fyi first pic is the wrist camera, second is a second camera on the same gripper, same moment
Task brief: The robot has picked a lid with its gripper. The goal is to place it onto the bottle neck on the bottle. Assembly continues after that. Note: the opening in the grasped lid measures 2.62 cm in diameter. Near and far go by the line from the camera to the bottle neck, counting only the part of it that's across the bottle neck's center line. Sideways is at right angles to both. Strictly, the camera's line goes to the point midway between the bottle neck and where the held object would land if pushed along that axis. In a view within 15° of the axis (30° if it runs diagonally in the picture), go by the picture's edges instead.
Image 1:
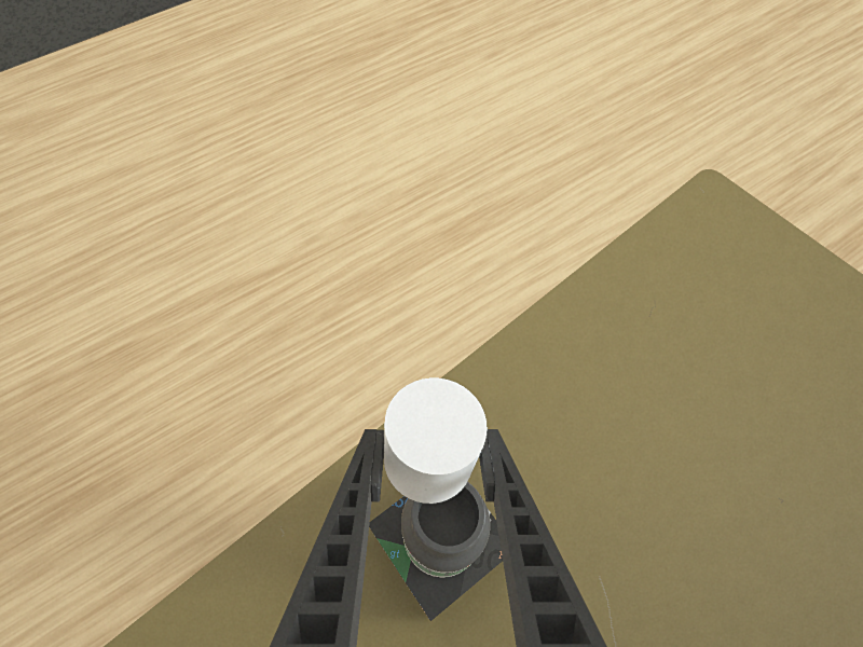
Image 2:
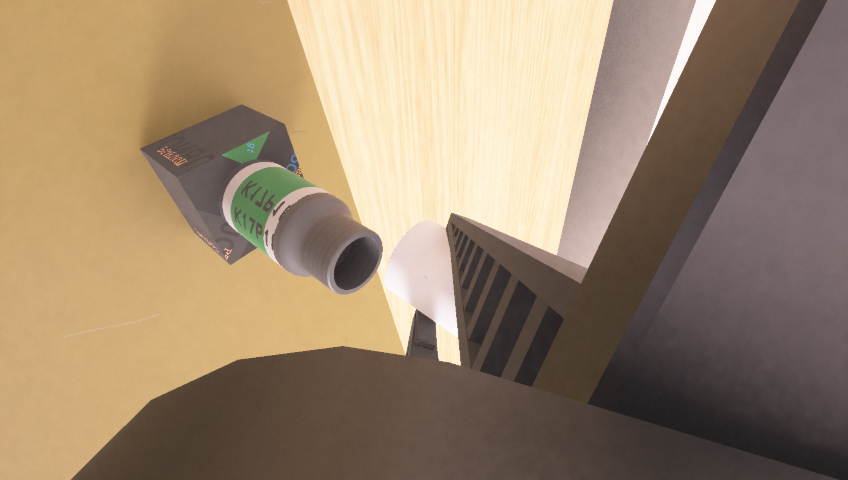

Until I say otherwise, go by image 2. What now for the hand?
Swing the lid's tail end 7 degrees nearer to the camera, pivoting on its leading end. Move the lid 12.7 mm toward the bottom of the picture and 12.1 mm nearer to the camera. Then guide it straight on.
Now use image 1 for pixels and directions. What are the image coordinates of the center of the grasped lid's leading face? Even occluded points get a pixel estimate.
[428, 458]
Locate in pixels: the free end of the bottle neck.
[448, 513]
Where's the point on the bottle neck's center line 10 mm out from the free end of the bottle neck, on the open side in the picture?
[449, 508]
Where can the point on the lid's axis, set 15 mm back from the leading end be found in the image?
[431, 442]
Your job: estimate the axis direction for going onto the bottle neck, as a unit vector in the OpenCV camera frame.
[0.00, 0.46, 0.89]
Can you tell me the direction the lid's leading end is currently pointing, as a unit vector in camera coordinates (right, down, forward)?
[-0.06, 0.55, 0.84]
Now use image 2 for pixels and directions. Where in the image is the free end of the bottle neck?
[357, 263]
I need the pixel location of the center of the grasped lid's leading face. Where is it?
[412, 255]
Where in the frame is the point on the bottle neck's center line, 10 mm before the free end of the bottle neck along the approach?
[377, 276]
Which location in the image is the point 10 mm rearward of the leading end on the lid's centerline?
[433, 269]
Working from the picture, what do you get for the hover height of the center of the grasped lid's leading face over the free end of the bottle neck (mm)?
9.8
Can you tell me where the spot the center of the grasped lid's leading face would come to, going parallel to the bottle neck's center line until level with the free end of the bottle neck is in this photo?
[393, 244]
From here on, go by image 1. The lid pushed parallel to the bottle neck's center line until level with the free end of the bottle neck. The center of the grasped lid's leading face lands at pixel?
[428, 465]
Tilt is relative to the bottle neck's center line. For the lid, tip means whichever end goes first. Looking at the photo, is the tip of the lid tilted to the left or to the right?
To the left.
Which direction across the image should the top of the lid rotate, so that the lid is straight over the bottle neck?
Left
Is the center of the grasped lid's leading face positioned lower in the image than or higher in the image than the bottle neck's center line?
Higher
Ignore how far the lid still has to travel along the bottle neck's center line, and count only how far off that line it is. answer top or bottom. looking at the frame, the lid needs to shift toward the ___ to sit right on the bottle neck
bottom
